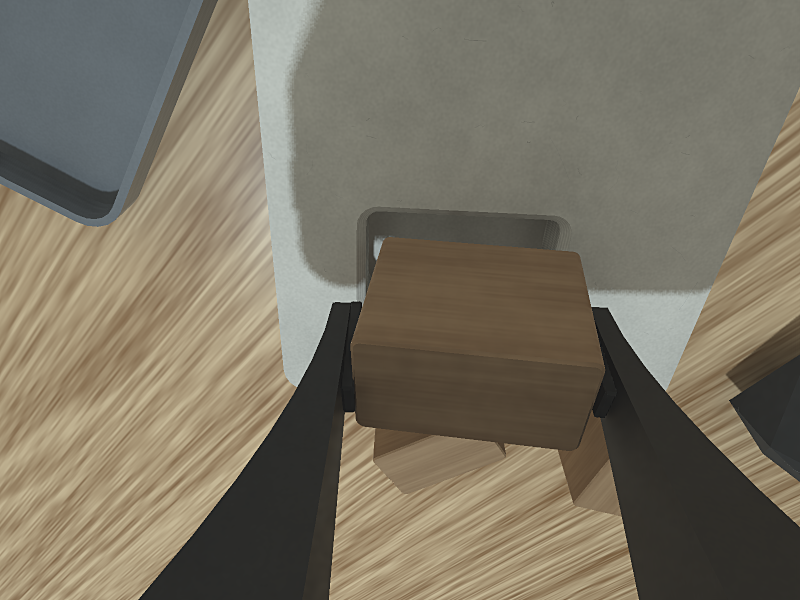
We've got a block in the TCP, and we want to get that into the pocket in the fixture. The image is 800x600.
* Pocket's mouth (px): (459, 268)
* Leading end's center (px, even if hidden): (475, 286)
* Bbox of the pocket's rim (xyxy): [364, 214, 565, 317]
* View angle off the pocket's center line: 31°
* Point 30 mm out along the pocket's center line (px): (471, 349)
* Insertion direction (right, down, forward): [0.02, -0.55, 0.83]
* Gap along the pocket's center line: 6.2 mm
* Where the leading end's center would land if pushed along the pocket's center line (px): (472, 272)

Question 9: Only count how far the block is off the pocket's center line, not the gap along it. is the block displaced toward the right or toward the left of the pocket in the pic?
toward the right

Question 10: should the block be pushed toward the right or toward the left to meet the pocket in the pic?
toward the left

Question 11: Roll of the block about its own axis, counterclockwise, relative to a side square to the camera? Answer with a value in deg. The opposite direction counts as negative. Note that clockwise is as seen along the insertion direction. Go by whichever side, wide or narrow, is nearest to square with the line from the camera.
-3

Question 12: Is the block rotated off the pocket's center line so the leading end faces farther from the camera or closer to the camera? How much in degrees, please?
Closer, 3°

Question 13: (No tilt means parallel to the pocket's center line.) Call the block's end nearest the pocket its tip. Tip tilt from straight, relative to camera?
3° toward the camera.

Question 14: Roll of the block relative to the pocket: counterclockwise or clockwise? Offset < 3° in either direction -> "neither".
neither

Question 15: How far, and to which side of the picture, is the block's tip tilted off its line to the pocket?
8° to the right

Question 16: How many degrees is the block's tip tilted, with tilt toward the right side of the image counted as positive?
8°

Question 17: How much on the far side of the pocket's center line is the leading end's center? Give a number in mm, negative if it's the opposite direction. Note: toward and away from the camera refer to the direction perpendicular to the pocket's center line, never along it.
+1.5

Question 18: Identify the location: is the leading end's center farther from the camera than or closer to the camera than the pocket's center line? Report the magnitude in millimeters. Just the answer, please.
Farther, 1.5 mm
